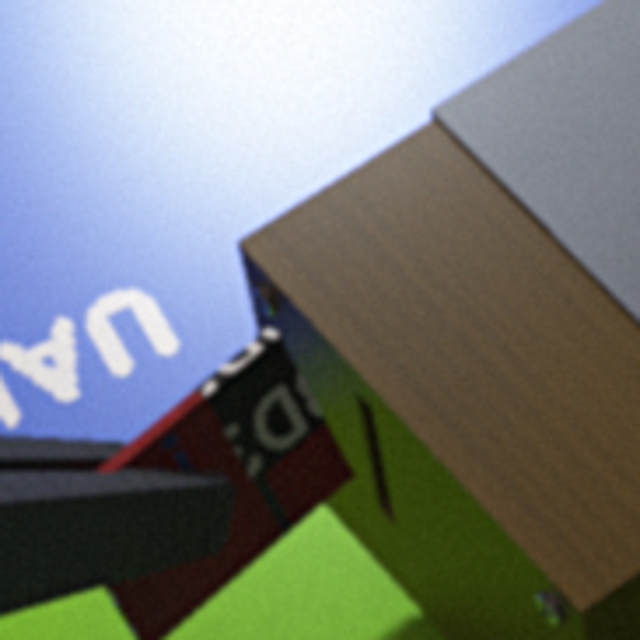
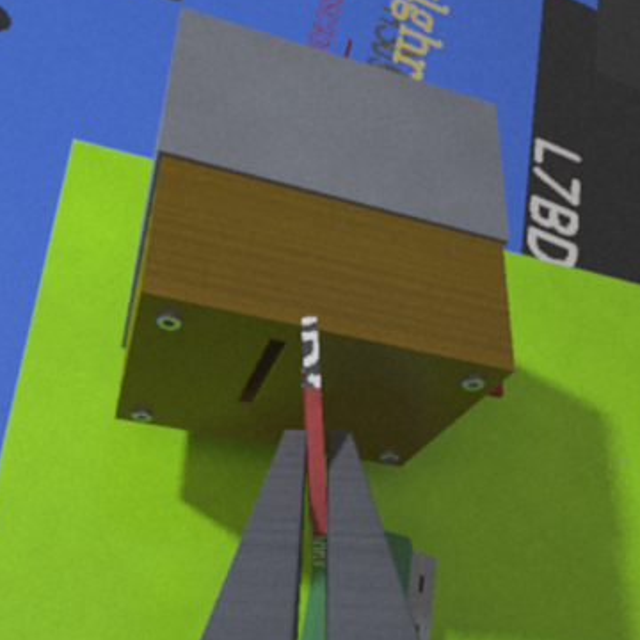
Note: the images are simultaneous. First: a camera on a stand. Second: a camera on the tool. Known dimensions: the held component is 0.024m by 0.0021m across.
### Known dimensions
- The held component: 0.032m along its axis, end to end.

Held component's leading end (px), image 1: (313, 402)
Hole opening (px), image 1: (375, 458)
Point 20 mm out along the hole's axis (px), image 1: (238, 549)
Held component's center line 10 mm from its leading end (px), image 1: (248, 457)
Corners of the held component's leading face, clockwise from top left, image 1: (269, 327), (279, 333), (356, 475), (346, 468)
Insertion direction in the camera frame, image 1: [0.76, -0.53, 0.38]
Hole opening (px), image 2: (260, 374)
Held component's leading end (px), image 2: (308, 354)
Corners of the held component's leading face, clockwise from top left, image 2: (301, 317), (316, 316), (314, 384), (302, 385)
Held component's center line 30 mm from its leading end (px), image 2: (318, 539)
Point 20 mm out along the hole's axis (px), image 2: (253, 472)
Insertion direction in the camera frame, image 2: [0.05, -0.91, 0.42]
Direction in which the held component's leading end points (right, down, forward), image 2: [-0.03, -0.94, 0.33]
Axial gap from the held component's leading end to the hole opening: 7.6 mm
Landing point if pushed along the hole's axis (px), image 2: (310, 314)
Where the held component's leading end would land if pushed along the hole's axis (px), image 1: (366, 367)
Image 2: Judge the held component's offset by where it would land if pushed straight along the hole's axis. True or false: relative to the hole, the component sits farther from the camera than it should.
False
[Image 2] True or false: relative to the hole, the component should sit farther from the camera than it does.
True
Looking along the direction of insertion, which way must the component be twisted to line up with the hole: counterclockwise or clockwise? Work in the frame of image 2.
clockwise
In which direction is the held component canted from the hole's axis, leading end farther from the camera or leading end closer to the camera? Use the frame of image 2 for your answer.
Closer
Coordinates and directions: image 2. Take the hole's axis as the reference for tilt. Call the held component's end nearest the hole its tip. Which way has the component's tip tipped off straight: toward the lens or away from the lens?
Toward the lens, by 5°.
